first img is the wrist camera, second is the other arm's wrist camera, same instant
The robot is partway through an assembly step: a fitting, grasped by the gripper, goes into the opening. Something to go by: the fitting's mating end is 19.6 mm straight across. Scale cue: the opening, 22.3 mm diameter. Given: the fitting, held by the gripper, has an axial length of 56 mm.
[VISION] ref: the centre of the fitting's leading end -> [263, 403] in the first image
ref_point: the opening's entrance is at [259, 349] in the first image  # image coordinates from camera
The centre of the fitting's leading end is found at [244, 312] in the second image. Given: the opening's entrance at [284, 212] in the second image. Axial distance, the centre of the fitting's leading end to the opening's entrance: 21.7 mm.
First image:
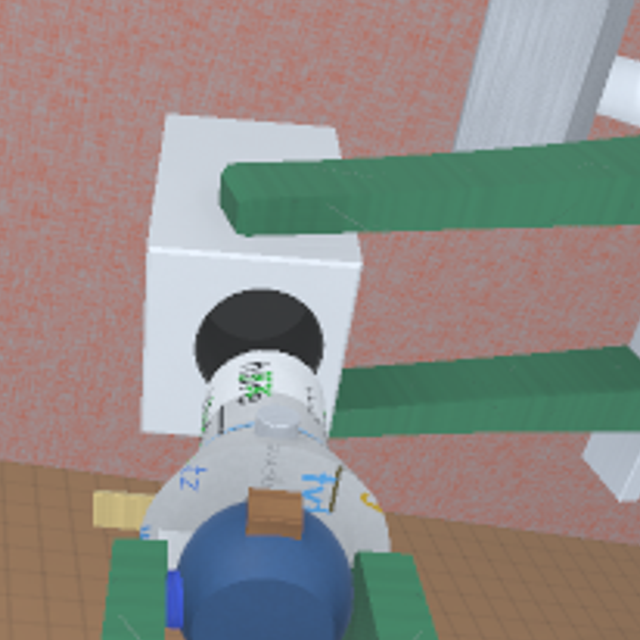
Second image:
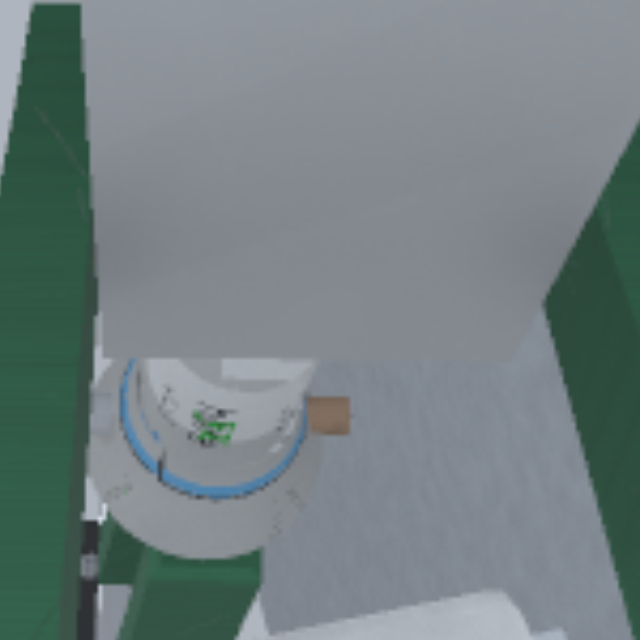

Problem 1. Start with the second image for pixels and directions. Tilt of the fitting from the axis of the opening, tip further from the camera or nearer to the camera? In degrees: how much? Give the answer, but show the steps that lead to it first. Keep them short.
Tip at [244, 312]
50 mm back along its center line: [196, 457]
If it were straight, that would be at [223, 469]
The difference has a component of 6.8 px further from the camera
At about 6.9 px/mm, that's 6.8 / 6.9 = 1.0 mm
Its back end leans asin(1.0 / 50) = 1° that way, so its tip points nearer to the camera
Answer: Nearer, 1°
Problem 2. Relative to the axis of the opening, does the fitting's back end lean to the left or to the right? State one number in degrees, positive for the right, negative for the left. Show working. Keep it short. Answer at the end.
Tip at [244, 312]
50 mm back along its center line: [196, 457]
If it were straight, that would be at [223, 469]
The difference has a component of 28.2 px to the left
At about 7.05 px/mm, that's 28.2 / 7.05 = 4.0 mm
Its back end leans asin(4.0 / 50) = 5° that way, so its tip points to the right
Answer: -5
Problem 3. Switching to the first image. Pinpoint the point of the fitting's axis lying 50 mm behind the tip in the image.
[262, 600]
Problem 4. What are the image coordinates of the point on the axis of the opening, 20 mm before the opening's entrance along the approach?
[261, 411]
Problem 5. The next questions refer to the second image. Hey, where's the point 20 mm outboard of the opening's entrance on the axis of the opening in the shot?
[269, 304]
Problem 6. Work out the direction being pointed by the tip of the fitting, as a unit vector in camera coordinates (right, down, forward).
[0.12, -0.57, -0.82]
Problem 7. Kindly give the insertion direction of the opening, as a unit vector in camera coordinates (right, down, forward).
[0.04, -0.59, -0.80]
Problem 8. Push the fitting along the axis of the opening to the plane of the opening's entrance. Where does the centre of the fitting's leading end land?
[257, 213]
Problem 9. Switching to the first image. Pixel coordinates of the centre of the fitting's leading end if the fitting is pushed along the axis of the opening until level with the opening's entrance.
[261, 336]
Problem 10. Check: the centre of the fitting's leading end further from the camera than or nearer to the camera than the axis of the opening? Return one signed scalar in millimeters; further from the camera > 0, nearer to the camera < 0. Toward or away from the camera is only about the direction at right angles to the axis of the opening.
-2.6
